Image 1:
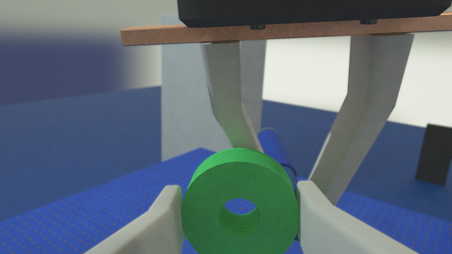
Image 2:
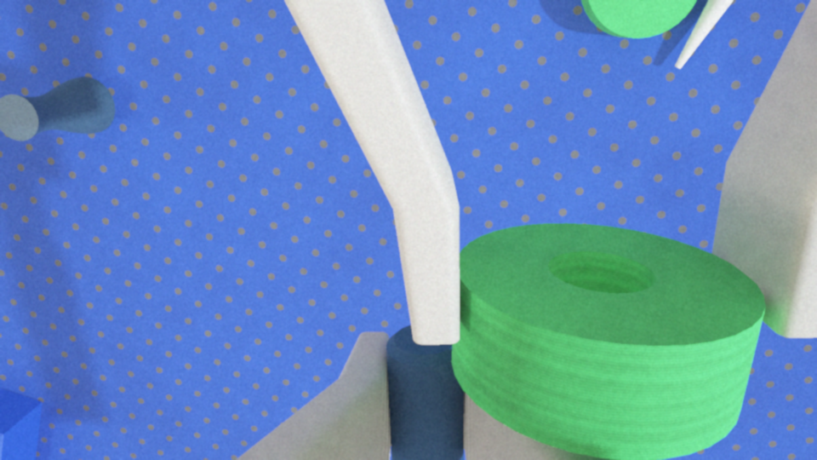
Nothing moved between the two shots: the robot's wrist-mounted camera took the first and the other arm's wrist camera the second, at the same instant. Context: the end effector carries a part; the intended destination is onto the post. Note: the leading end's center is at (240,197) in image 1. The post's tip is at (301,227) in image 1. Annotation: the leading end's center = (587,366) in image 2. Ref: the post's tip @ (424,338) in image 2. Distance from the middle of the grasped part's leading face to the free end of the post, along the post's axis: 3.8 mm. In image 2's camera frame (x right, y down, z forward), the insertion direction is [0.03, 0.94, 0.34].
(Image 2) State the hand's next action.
Tilt the part's back end 3° left, pivoting on its leading end. Shift the part 26.2 mm left and 12.4 mm away from the camera. Then push it straight on.

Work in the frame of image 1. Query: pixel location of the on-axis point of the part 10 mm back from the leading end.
(239,209)

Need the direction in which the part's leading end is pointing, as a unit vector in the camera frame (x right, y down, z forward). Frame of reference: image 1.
[0.07, -0.23, 0.97]

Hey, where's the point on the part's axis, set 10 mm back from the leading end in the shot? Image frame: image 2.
(595,306)

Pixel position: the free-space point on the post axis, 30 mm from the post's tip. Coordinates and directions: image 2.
(421,173)

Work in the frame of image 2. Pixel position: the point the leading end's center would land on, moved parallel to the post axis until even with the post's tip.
(585,388)

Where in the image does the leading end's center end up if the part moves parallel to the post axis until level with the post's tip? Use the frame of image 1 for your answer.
(240,193)
